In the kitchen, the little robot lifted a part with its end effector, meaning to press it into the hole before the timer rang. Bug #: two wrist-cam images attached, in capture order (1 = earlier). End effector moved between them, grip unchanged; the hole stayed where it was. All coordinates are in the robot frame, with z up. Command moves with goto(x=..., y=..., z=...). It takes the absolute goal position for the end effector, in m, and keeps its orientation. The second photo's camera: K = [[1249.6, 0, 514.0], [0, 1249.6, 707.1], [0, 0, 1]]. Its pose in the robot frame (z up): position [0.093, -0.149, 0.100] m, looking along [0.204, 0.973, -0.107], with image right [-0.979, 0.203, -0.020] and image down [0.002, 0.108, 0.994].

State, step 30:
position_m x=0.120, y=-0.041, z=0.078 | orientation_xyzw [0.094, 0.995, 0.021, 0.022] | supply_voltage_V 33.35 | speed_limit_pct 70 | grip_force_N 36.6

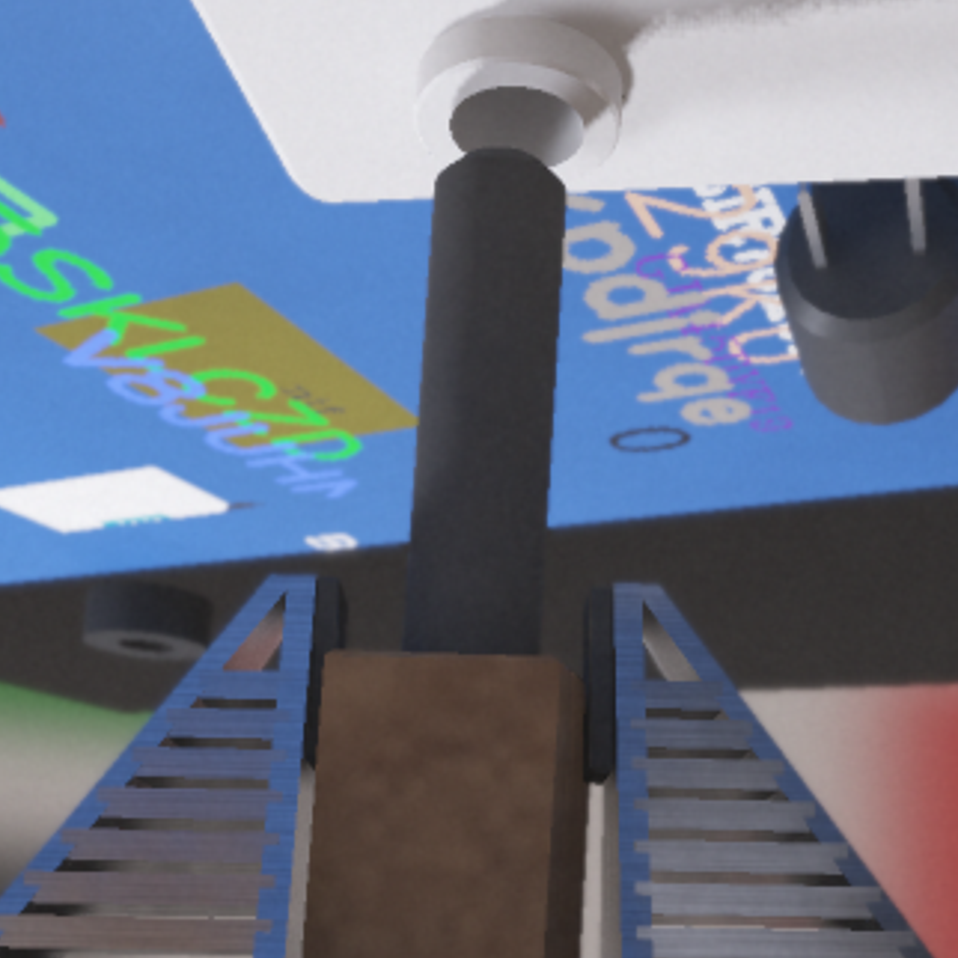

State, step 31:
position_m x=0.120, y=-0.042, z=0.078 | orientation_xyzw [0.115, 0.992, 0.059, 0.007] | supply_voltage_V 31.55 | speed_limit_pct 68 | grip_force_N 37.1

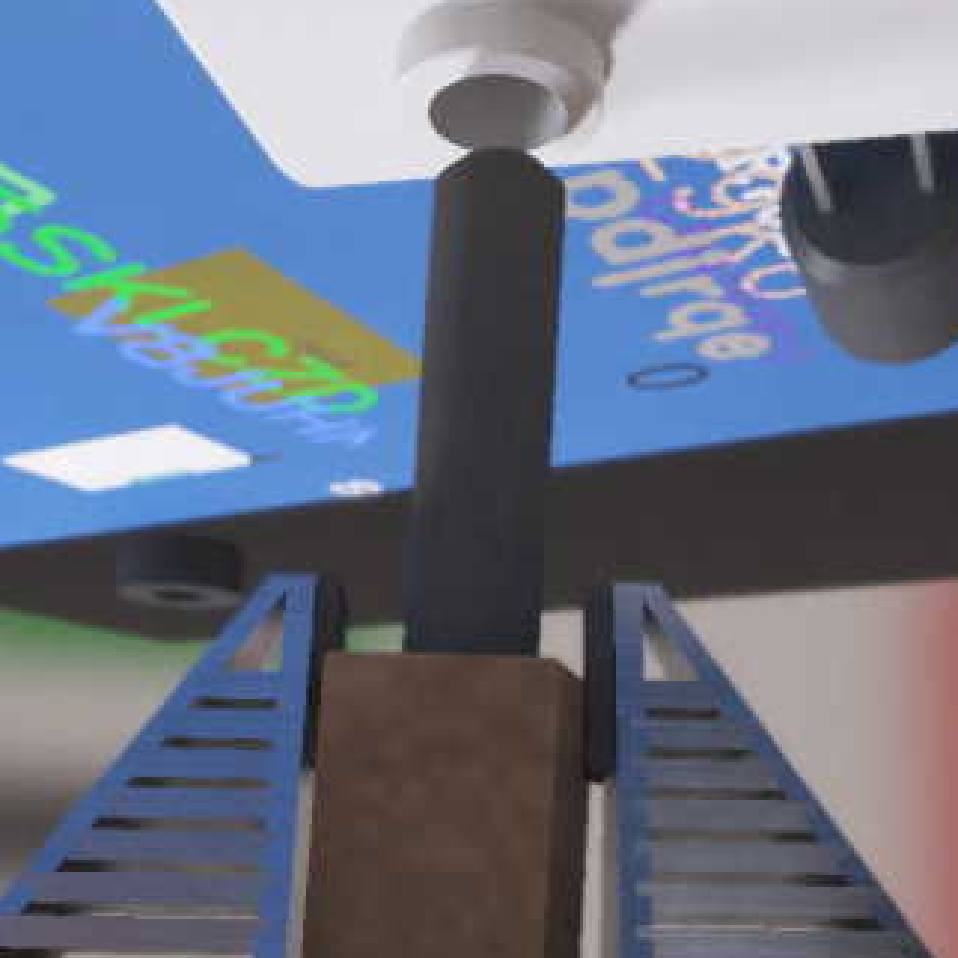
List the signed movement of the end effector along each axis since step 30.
x=0.000, y=-0.001, z=0.000
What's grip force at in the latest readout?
37.1 N
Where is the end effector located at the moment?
x=0.120, y=-0.042, z=0.078
